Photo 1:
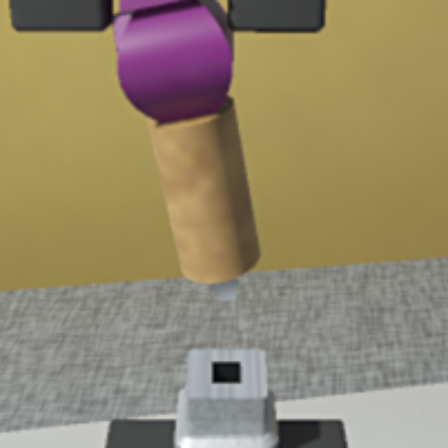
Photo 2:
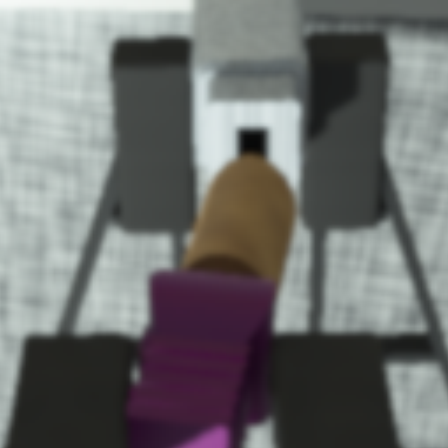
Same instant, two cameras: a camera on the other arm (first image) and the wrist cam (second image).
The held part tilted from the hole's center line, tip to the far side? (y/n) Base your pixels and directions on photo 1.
no
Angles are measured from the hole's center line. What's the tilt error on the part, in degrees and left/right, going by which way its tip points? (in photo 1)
11° right
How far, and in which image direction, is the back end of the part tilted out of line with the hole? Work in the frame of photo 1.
11° to the left
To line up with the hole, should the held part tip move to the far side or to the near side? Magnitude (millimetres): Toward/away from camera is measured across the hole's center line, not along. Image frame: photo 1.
1.6 mm to the near side
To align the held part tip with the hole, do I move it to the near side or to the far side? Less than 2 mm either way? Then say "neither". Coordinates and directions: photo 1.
neither
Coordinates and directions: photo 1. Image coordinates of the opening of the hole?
(226, 372)
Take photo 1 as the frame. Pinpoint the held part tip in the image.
(228, 296)
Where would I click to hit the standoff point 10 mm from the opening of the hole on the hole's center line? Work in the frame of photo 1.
(226, 301)
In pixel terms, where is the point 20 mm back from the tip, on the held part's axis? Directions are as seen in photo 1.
(194, 130)
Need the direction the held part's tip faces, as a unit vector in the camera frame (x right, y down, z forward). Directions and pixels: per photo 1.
[0.18, 0.81, 0.56]
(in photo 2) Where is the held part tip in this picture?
(258, 186)
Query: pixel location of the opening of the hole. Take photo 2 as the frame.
(252, 148)
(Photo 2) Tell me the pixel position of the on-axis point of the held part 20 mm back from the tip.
(226, 298)
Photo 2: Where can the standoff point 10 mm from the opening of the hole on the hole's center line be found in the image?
(255, 199)
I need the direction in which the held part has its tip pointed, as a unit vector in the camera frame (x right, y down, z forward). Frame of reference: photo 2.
[0.19, -0.62, 0.76]
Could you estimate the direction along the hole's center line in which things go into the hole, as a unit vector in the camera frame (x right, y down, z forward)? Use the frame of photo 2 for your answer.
[0.01, -0.66, 0.75]
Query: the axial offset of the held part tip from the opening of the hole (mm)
10.0
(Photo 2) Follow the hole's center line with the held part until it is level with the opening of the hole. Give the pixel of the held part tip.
(254, 136)
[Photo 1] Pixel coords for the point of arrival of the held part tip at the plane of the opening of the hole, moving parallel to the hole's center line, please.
(228, 366)
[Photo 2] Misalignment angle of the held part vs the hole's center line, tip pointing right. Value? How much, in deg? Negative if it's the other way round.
11
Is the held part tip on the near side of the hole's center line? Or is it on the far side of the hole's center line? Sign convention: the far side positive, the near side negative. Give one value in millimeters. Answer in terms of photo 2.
-1.5
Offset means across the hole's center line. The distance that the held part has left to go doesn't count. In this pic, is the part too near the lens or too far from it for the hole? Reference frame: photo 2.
Too near
